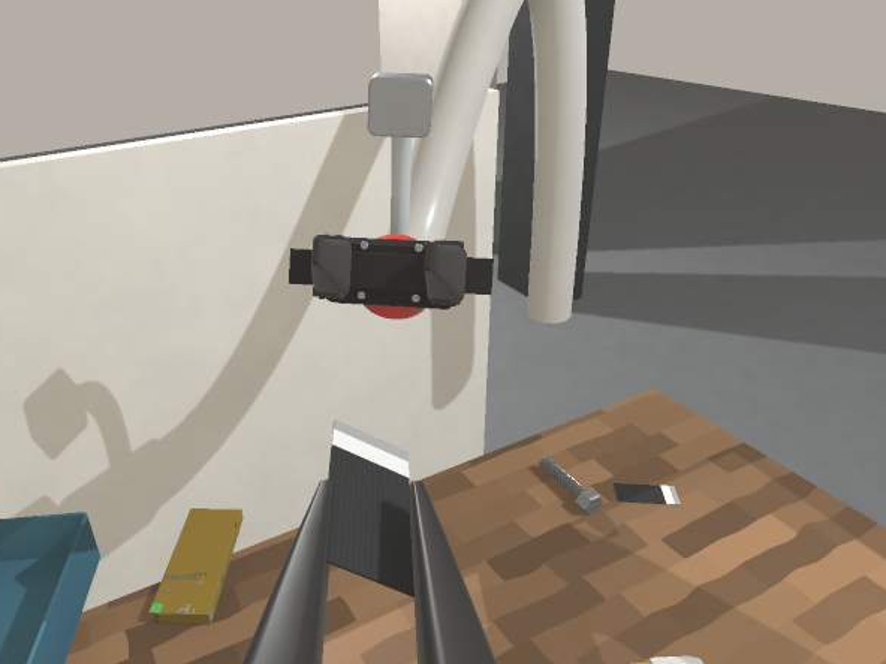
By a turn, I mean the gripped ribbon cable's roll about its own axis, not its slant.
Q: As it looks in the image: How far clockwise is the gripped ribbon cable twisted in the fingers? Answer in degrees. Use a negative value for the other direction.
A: 28
